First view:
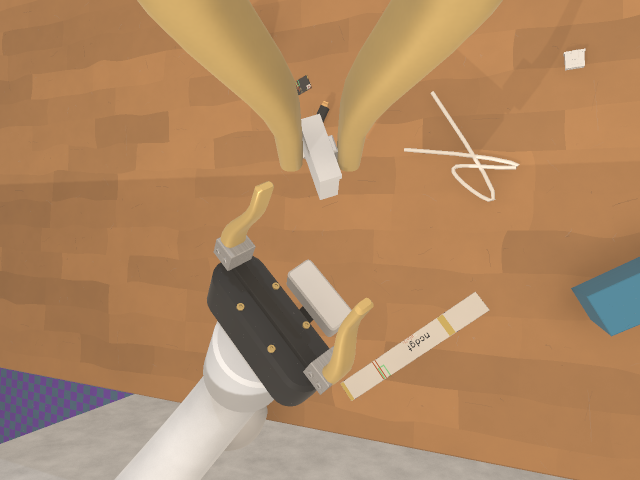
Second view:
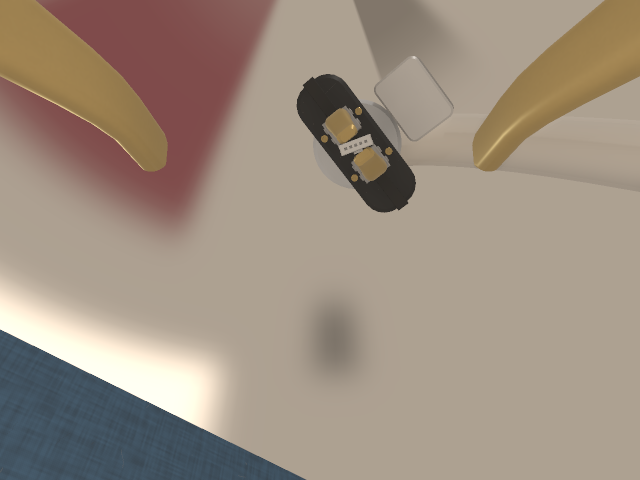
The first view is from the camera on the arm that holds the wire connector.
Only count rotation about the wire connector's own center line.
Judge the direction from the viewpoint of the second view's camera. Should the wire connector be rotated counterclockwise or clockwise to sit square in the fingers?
counterclockwise

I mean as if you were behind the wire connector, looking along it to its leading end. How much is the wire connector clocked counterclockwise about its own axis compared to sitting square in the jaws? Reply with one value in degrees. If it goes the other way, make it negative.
+18

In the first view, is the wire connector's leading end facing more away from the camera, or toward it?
away

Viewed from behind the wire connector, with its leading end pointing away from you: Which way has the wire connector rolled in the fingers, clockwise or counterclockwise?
counterclockwise

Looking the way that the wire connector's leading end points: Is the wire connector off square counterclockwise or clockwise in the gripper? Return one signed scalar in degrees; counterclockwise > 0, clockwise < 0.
+18
